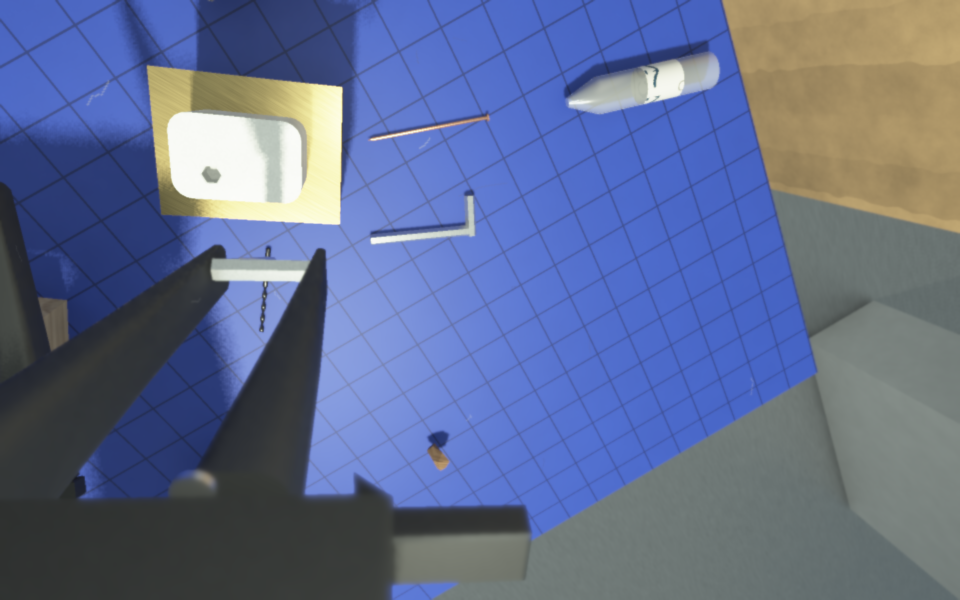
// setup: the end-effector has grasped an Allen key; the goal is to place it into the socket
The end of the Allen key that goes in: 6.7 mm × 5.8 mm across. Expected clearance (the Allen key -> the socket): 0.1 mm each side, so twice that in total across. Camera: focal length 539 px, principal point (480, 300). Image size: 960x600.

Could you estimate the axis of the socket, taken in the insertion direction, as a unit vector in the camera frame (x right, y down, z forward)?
[-0.22, -0.35, 0.91]

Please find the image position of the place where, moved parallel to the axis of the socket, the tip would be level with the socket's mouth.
(273, 257)

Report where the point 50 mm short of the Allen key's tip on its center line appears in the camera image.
(239, 268)

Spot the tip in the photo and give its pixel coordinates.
(270, 264)

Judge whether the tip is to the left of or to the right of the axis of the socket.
Right

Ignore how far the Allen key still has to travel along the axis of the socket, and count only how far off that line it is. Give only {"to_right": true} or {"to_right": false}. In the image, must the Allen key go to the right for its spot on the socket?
{"to_right": false}

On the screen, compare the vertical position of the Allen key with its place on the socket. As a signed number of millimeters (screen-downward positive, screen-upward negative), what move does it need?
-34 mm

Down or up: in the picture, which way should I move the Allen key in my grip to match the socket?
up

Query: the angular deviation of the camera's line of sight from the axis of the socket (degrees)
15.2°

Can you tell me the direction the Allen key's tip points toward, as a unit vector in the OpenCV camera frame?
[-0.19, -0.09, 0.98]

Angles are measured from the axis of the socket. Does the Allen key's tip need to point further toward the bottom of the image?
No

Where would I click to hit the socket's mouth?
(211, 174)

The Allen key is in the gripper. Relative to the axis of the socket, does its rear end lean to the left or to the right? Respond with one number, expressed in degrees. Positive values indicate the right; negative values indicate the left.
-1.0
